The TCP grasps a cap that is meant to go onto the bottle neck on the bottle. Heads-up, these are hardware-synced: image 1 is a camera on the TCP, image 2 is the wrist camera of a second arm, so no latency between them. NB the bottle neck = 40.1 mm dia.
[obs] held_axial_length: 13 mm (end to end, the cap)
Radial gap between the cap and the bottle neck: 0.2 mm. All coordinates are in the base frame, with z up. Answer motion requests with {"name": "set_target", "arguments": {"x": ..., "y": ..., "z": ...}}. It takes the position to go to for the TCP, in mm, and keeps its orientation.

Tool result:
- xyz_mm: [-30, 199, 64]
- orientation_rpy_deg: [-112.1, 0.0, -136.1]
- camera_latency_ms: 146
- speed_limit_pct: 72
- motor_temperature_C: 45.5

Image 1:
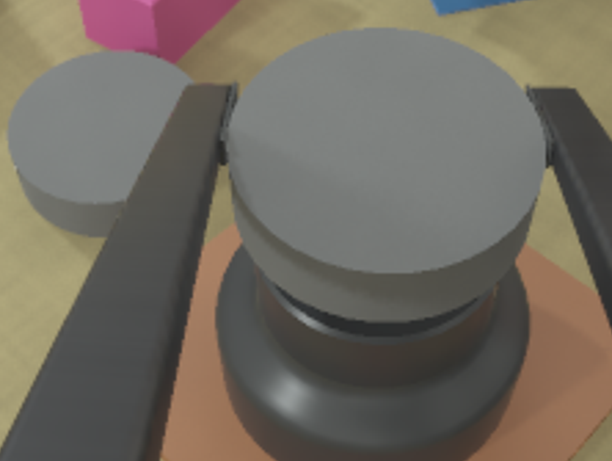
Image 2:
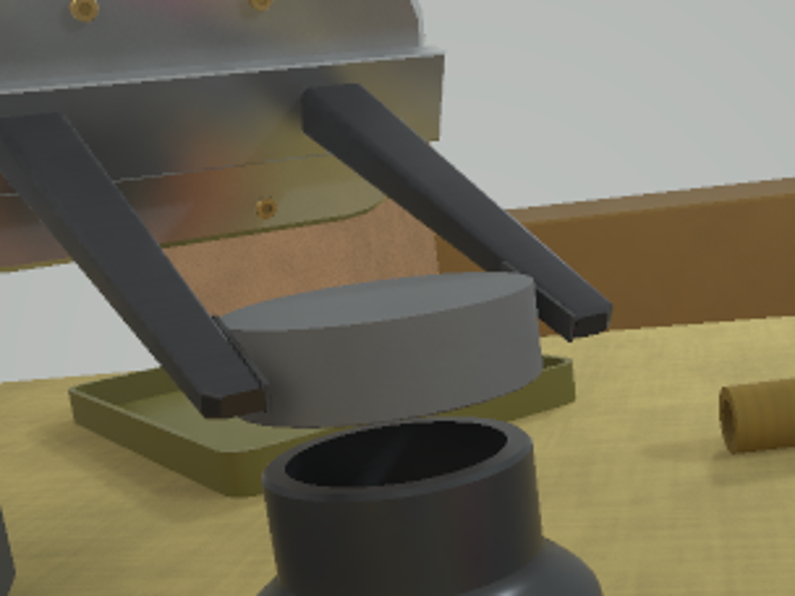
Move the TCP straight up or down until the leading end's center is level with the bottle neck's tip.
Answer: {"name": "set_target", "arguments": {"x": -30, "y": 199, "z": 54}}

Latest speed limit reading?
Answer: 72%
